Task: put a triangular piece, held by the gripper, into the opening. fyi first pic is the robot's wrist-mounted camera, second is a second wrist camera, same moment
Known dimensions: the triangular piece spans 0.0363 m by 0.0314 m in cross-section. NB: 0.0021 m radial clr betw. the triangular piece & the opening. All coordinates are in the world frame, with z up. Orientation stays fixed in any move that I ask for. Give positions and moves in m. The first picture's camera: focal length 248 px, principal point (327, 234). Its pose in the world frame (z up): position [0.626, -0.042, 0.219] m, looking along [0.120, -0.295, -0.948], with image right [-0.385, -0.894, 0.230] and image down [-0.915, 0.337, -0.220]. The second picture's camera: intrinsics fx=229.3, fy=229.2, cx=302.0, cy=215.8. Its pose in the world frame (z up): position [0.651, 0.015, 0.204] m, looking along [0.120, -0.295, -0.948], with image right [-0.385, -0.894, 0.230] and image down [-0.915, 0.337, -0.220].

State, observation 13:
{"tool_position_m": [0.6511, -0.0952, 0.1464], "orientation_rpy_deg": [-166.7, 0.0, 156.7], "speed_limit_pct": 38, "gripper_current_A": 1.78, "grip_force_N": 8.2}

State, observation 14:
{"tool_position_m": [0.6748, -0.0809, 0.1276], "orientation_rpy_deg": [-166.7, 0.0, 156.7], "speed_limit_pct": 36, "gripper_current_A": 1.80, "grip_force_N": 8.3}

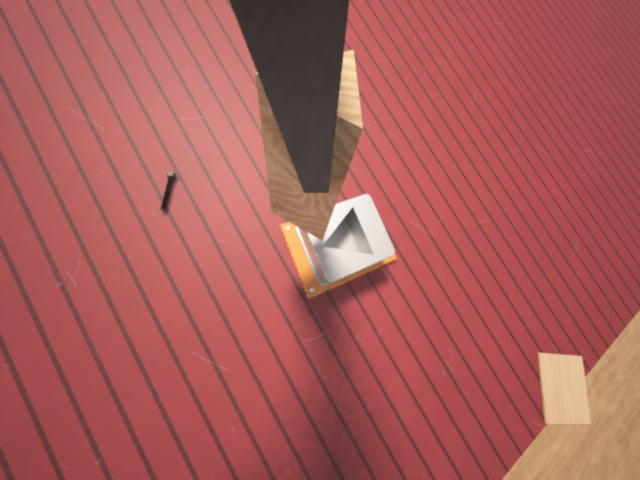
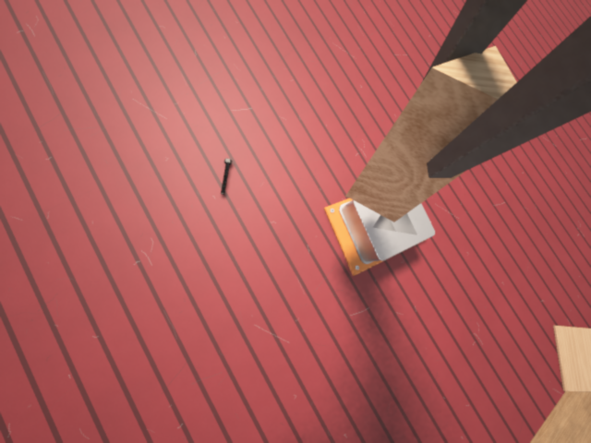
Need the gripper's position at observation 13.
[0.6511, -0.0952, 0.1464]
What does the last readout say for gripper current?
1.80 A
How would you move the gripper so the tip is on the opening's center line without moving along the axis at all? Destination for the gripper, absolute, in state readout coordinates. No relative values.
[0.6551, -0.1179, 0.1276]
